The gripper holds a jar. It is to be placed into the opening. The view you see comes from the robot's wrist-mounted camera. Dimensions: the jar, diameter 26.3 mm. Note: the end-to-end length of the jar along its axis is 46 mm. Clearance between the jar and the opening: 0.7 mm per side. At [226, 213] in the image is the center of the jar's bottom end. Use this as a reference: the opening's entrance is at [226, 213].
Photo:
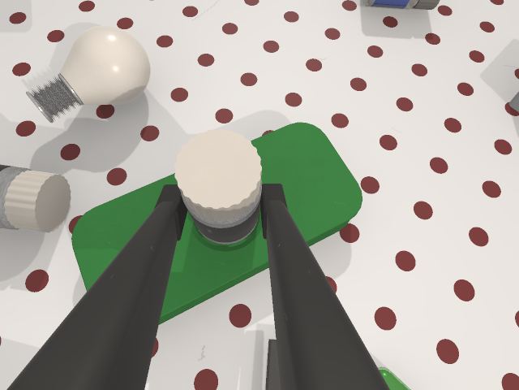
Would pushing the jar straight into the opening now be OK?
Yes. It's lined up and straight, so guide it straight in.
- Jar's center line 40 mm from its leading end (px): [219, 175]
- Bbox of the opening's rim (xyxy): [192, 183, 259, 246]
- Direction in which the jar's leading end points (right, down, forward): [-0.04, 0.35, 0.94]
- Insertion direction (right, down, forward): [-0.05, 0.38, 0.92]
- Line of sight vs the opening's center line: 19 degrees
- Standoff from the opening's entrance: 1.5 mm
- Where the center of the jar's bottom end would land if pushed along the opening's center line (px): [226, 214]
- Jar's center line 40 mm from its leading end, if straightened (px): [220, 171]
